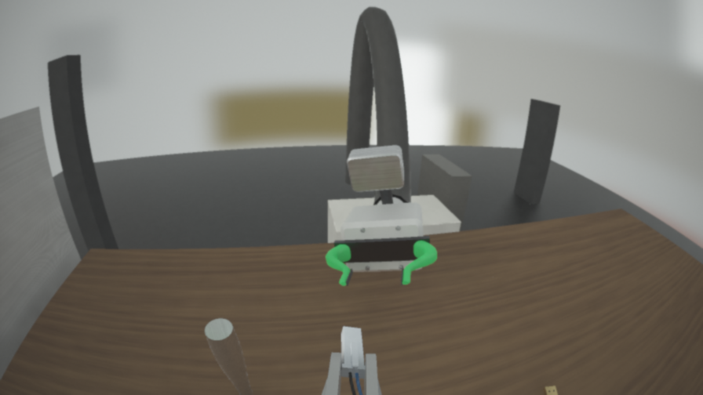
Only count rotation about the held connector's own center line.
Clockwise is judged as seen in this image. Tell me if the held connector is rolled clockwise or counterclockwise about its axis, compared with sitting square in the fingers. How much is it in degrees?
Clockwise, 10°
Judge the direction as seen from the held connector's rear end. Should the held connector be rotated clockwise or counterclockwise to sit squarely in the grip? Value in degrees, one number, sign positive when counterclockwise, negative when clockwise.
10
